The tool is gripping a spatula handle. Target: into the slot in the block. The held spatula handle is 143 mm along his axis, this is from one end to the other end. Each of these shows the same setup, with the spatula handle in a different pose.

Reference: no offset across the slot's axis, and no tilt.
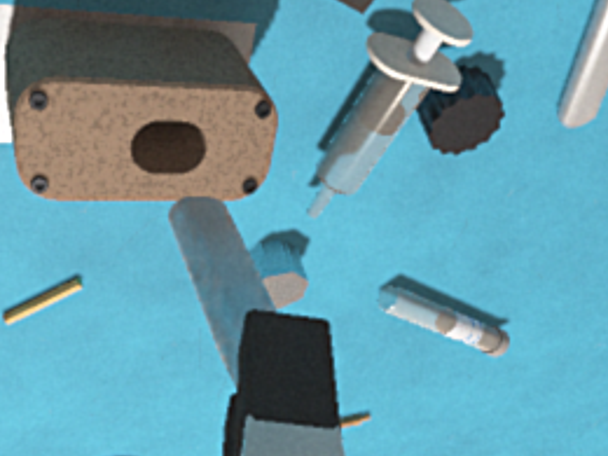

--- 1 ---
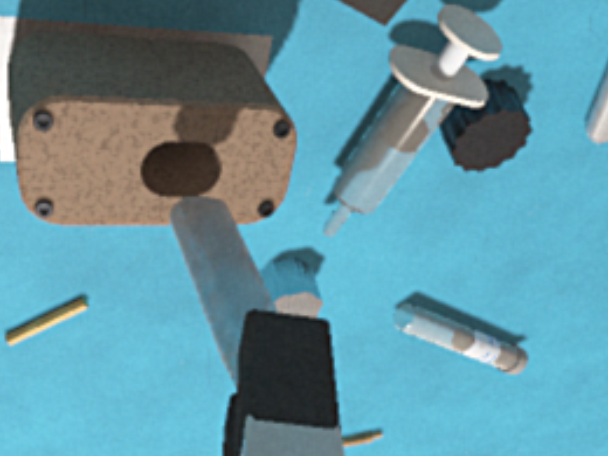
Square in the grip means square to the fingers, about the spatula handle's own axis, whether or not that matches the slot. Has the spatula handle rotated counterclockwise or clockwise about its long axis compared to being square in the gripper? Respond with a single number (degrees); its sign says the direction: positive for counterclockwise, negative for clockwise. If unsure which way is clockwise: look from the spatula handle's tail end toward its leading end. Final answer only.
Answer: 0

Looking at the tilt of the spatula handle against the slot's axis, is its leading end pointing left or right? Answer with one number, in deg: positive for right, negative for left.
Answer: 0

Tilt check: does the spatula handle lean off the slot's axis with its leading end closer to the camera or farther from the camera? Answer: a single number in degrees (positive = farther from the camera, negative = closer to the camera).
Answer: 0
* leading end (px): (195,206)
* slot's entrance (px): (181,169)

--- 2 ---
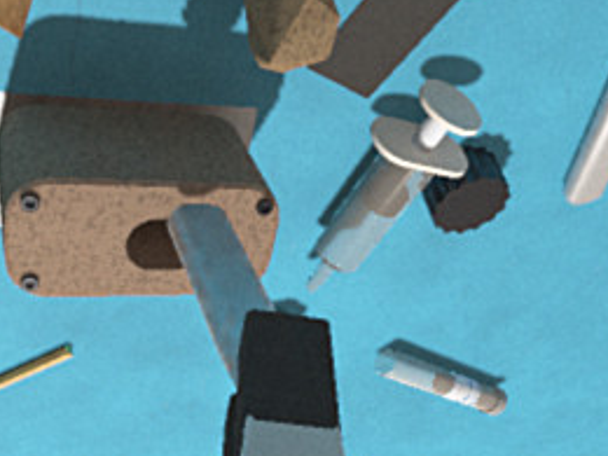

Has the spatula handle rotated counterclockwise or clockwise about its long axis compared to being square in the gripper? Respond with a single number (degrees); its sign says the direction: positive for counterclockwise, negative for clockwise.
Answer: 0

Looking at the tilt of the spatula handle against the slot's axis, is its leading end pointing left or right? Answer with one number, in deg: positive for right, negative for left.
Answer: -1

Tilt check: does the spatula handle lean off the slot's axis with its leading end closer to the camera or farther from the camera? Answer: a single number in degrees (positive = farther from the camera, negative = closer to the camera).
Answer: 2
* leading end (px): (193,213)
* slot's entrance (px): (166,245)
